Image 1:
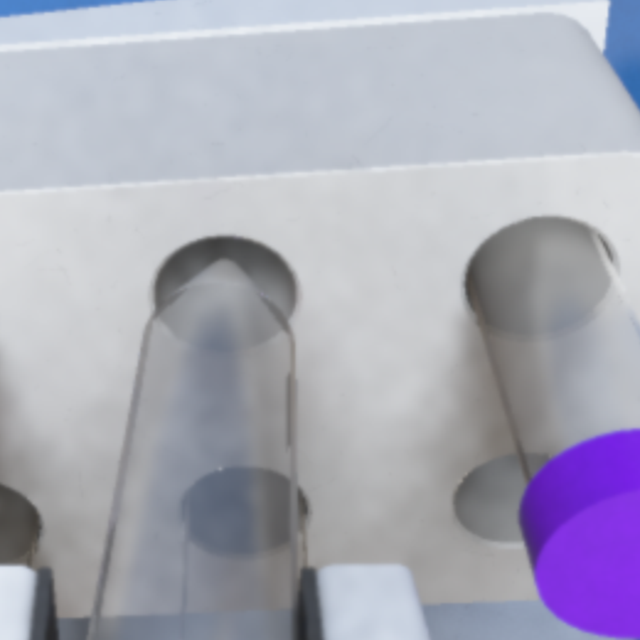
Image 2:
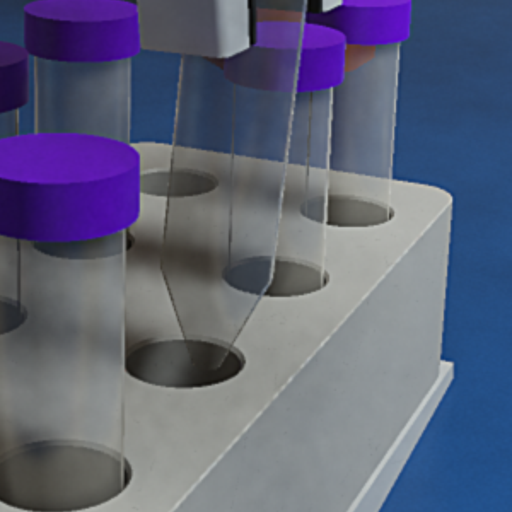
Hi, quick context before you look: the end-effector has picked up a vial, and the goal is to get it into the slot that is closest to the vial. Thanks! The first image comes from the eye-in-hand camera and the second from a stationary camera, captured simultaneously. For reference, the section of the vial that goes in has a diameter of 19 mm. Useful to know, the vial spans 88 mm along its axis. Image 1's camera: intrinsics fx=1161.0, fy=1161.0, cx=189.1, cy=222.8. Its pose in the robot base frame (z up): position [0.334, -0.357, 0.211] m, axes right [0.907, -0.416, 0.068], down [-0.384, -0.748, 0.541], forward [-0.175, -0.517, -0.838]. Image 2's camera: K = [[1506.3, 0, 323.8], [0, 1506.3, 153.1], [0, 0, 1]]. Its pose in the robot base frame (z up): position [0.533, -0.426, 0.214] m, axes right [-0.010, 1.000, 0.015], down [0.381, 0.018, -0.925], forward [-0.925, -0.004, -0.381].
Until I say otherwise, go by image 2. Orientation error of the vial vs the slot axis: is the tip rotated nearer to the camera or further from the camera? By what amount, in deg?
nearer, 1 degree

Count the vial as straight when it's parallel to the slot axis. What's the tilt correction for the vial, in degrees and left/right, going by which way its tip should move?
5° right

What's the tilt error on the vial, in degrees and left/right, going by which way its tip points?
5° left

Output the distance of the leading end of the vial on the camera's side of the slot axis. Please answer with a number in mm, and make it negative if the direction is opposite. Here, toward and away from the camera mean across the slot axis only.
2.1

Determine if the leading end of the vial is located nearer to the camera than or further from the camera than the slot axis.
nearer

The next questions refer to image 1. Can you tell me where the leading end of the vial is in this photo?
[224, 274]

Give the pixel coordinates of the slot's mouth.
[225, 299]

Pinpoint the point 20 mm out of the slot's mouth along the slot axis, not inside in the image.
[225, 395]

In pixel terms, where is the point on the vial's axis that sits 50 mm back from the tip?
[202, 541]

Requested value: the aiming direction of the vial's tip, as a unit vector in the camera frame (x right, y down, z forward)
[0.07, -0.49, 0.87]

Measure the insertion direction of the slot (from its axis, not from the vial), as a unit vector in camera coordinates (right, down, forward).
[0.02, -0.55, 0.84]

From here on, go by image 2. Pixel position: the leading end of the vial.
[206, 363]

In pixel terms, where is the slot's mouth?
[183, 360]

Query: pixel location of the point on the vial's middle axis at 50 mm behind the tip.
[237, 82]

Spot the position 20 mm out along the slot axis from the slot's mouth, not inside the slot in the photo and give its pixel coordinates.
[185, 252]

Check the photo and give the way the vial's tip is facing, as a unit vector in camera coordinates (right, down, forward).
[-0.12, 0.95, 0.28]

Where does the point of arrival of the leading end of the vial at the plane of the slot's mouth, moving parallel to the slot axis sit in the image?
[206, 365]

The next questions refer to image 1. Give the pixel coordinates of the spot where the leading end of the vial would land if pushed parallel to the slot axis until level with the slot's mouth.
[224, 273]

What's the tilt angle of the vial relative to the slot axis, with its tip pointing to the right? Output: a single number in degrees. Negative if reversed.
3

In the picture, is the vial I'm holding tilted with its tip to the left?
No
